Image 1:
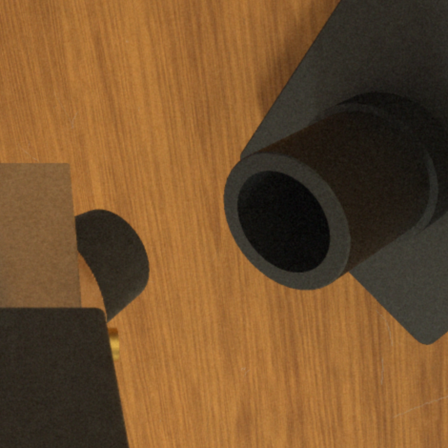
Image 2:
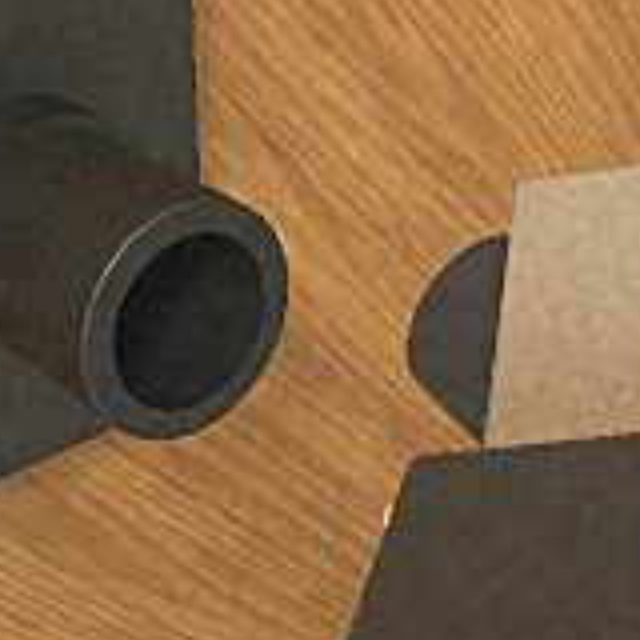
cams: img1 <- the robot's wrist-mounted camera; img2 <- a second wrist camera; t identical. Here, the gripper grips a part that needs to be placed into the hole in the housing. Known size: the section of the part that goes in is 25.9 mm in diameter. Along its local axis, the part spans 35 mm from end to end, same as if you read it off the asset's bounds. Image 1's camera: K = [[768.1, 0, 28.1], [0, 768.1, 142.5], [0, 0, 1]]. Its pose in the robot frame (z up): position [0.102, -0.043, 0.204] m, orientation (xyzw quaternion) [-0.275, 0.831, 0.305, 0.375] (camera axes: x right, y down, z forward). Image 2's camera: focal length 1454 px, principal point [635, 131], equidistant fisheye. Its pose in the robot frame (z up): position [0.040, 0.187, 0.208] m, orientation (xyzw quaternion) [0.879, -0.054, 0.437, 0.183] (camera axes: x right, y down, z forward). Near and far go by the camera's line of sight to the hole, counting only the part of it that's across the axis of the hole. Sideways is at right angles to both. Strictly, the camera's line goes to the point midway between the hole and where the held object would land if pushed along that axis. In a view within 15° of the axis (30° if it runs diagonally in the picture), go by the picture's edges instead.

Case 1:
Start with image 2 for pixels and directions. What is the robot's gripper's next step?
Tilt the part's back end 8.5° toward the top of the picture, pivoting on its leading end. Shift the part 19 mm toward the bottom of the picture and 6 mm nearer to the camera. Then guide it straight in.
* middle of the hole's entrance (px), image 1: [281, 222]
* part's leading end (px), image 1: [110, 254]
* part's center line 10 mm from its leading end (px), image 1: [82, 271]
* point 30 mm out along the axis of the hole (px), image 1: [197, 270]
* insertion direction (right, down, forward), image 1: [0.79, -0.30, 0.53]
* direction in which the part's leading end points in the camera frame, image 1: [0.70, -0.28, 0.65]
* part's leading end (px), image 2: [477, 315]
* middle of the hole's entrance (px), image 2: [191, 323]
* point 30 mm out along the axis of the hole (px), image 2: [336, 410]
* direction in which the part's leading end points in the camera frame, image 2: [-0.72, -0.40, 0.57]
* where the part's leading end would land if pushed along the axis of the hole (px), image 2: [280, 219]
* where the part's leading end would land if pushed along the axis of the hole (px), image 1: [217, 199]
